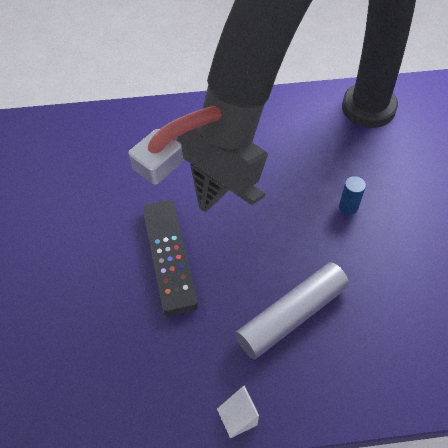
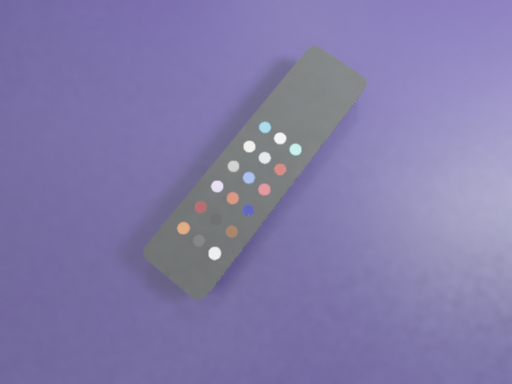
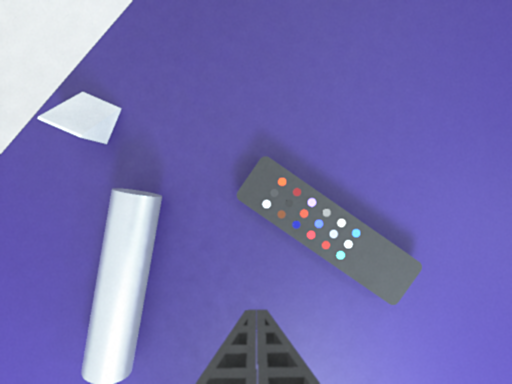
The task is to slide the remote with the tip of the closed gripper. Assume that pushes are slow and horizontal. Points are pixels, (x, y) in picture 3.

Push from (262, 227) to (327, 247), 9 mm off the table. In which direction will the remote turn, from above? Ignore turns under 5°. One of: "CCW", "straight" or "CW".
straight
